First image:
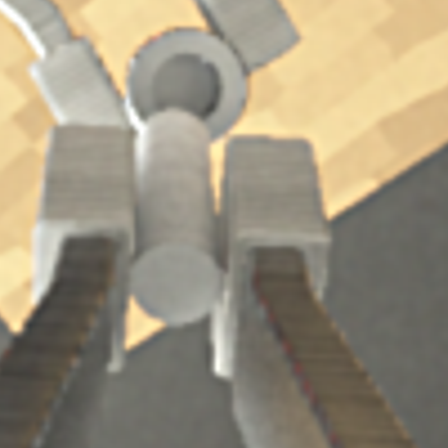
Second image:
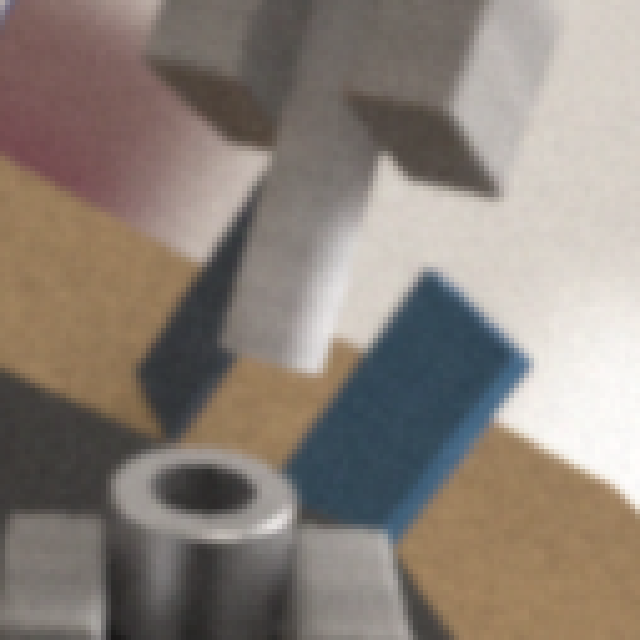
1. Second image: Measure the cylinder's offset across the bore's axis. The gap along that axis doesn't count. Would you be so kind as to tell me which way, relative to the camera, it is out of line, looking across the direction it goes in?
Away from the camera
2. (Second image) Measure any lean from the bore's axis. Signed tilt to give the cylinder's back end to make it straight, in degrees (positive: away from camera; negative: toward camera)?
-17.5°
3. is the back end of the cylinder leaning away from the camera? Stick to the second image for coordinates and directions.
yes
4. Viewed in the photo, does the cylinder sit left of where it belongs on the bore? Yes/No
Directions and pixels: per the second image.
No
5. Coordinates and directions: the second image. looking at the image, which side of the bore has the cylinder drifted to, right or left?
right
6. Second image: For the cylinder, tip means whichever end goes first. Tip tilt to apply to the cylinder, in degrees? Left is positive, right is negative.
-10.2°
